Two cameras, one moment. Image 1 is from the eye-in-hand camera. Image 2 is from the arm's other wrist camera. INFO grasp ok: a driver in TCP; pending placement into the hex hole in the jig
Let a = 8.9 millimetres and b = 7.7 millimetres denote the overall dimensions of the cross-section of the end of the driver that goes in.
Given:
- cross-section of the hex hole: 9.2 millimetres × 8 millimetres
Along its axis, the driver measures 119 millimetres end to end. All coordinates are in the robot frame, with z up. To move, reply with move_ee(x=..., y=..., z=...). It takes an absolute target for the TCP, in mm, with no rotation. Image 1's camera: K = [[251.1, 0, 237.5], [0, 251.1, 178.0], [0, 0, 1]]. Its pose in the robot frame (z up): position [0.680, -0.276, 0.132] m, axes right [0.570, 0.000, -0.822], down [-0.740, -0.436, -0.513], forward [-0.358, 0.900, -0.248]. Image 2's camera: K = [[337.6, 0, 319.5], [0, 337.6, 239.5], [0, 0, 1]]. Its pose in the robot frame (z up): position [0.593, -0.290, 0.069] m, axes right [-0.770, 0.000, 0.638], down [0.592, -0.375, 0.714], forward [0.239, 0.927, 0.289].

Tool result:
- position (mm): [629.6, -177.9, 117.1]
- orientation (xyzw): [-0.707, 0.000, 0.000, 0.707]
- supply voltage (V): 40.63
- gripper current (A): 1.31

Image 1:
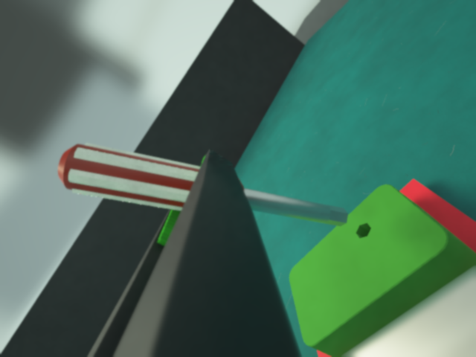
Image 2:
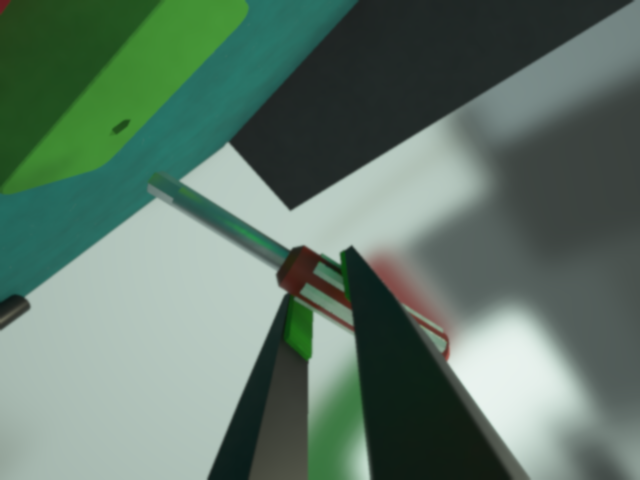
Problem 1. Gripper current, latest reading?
1.31 A

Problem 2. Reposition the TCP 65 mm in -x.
move_ee(x=564.6, y=-177.9, z=117.1)

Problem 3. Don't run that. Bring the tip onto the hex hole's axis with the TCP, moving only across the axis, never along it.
move_ee(x=627.8, y=-171.2, z=117.1)
